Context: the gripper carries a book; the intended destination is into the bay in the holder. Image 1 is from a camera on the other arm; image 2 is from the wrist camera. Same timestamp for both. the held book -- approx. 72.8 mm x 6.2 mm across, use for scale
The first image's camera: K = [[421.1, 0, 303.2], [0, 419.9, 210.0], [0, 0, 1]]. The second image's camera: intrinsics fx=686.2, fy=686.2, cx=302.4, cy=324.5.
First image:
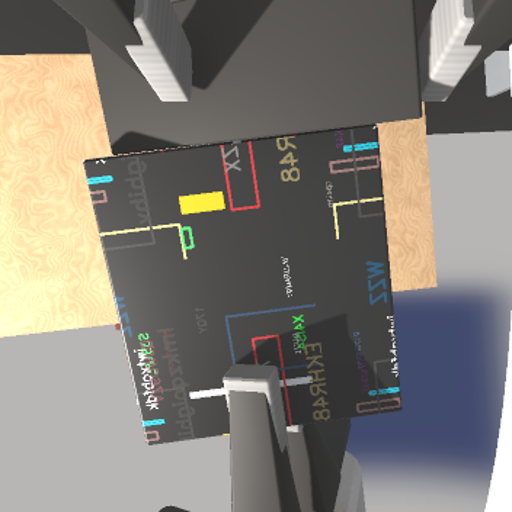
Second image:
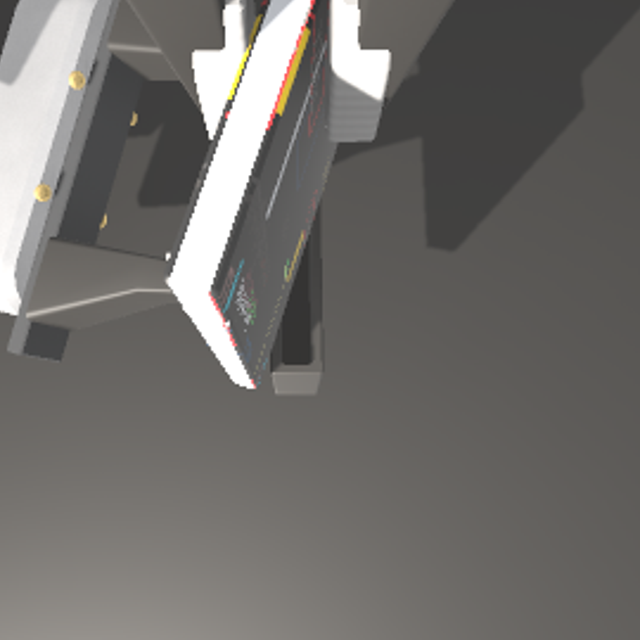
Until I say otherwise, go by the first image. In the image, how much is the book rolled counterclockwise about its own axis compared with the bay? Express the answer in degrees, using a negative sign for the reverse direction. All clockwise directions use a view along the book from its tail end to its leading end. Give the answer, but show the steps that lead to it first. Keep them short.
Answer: Across its leading end, its midline runs from (88, 159) to (374, 123)
Matched to the bay, that would run from (112, 155) to (376, 123)
So it's rolled about 18° clockwise
Final answer: -18
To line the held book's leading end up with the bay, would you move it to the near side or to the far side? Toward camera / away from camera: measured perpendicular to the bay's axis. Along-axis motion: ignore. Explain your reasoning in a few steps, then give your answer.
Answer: The first image: leading end at (232, 141), bay at (258, 137)
The second image: leading end at (294, 234), bay at (295, 205)
Let g be the gap along the axis, d the offset away from the first image's camera, and s the offset to the right in the first image
s ≈ -6.6 mm
In the first image it looks 0.1 mm out along the axis: 1.0 g - 0.01 d = 0.1
In the second image it looks -0.2 mm across the axis (right is positive): 0.92 d + 0.39 s = -0.2
Solving: g = 0.1 mm, d = 2.6 mm
Final answer: near side
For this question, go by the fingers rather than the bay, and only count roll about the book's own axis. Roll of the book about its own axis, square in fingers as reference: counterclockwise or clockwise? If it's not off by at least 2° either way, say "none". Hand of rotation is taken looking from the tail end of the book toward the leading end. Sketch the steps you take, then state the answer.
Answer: Across its leading end, its midline runs from (88, 159) to (374, 123)
Square in the fingers, that would run from (112, 155) to (376, 123)
So it's rolled about 18° clockwise
Final answer: clockwise
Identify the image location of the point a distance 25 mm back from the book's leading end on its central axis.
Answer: (246, 236)
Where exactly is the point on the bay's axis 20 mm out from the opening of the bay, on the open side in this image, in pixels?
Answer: (269, 215)
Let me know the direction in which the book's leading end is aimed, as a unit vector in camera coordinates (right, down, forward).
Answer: [-0.12, -0.97, -0.20]
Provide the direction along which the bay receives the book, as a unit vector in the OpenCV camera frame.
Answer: [-0.12, -0.97, -0.20]
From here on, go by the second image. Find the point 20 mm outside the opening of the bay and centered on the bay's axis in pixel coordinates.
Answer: (295, 167)
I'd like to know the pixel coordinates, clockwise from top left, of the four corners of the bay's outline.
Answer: (278, 61), (309, 61), (314, 364), (279, 364)
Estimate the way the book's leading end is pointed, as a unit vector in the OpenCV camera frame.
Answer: [-0.01, 0.21, 0.98]
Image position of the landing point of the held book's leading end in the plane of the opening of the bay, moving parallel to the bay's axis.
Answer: (294, 234)
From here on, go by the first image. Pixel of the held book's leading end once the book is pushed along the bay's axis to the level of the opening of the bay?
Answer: (232, 140)
